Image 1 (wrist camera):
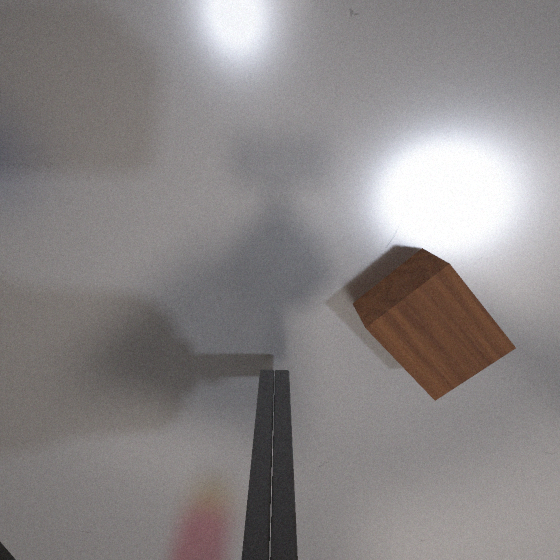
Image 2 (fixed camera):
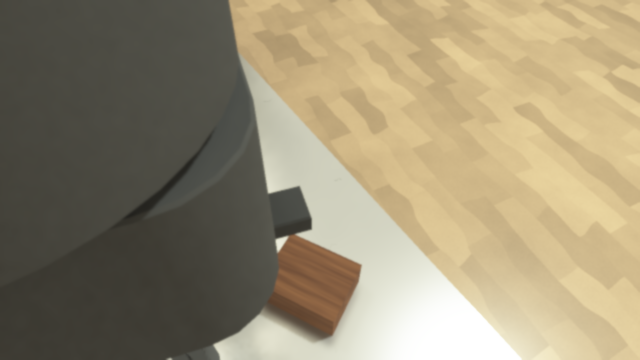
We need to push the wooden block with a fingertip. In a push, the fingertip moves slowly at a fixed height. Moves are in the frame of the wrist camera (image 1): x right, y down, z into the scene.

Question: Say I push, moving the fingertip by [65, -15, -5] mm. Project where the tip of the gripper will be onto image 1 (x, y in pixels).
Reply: [456, 343]

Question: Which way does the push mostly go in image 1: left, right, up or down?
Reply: right

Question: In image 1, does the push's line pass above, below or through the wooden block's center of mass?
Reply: Below it

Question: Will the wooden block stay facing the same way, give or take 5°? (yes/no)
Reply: no

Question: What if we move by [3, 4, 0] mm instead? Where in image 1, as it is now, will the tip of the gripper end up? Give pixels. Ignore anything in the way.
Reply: [283, 390]

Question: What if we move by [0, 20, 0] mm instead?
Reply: [274, 433]
